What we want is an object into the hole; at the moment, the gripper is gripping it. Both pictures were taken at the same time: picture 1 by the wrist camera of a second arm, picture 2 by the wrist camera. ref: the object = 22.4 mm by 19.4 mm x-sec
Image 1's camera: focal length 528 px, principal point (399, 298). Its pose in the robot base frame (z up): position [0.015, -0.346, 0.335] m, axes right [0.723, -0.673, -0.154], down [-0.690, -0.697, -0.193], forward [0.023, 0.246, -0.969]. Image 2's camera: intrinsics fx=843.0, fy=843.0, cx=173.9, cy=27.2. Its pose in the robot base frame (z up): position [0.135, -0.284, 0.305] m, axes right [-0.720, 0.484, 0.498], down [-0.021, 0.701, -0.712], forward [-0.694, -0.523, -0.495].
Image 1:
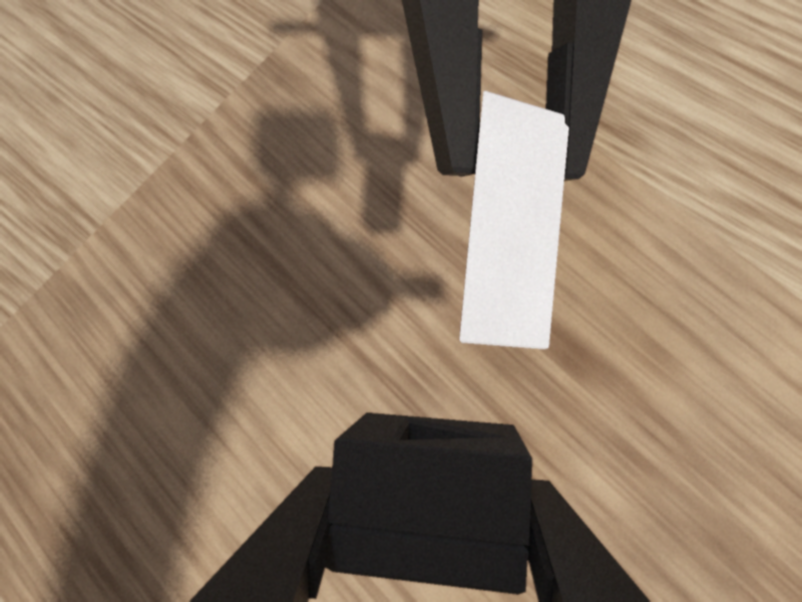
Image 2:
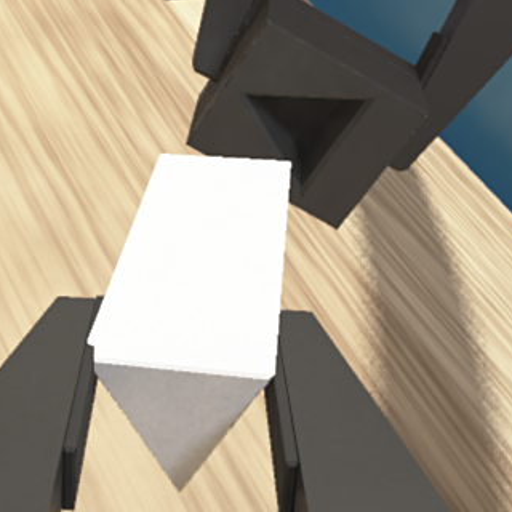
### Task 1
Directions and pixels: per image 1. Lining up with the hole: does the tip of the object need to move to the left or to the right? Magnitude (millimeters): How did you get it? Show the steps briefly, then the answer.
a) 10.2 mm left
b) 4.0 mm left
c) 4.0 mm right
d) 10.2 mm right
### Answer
Leading end at (488, 343), hole at (435, 430)
Gap along the axis ≈ 18.4 mm
Pushed straight in, it lands at (484, 426)
Its miss has a component of 48.3 px to the right
Scale that way ≈ 4.73 px/mm
Offset = 48.3 / 4.73 = 10.2 mm
Answer: a
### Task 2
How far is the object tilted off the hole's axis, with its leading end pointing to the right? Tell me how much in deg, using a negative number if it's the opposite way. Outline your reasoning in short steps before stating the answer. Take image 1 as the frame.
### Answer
Leading end at (488, 343)
50 mm back along its center line: (509, 121)
If it were straight, that would be at (500, 123)
The difference has a component of 8.5 px to the right
At about 4.49 px/mm, that's 8.5 / 4.49 = 1.9 mm
Its tail end leans asin(1.9 / 50) = 2° that way, so its leading end points to the left
Answer: -2
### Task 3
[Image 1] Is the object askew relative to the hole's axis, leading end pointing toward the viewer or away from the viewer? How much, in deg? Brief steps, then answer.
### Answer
If it were straight, the object would be seen about 89° from end-on
It's seen about 88° from end-on
Its tail end leans 89 - 88 = 1° toward the viewer, so its leading end points away from the viewer
Answer: Away, 1°
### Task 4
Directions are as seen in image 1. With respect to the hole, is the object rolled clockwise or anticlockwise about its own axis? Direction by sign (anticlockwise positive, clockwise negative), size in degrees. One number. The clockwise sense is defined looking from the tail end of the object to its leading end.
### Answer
0
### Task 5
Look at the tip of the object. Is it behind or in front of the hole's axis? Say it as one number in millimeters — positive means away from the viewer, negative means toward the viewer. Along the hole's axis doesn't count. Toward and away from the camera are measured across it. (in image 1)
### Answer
9.4
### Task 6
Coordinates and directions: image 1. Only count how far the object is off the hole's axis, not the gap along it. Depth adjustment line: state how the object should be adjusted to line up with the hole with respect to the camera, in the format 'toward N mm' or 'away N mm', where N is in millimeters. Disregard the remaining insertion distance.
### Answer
toward 9.4 mm
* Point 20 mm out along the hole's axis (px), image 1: (441, 333)
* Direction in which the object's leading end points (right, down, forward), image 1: [-0.10, 0.99, -0.03]
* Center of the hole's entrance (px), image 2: (303, 130)
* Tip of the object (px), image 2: (225, 190)
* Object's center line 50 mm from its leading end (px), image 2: (179, 399)
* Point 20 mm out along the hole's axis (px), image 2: (303, 185)
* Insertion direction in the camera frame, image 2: [0.14, -0.36, 0.92]
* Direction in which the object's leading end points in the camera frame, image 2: [0.16, -0.32, 0.93]
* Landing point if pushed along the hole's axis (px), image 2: (233, 139)
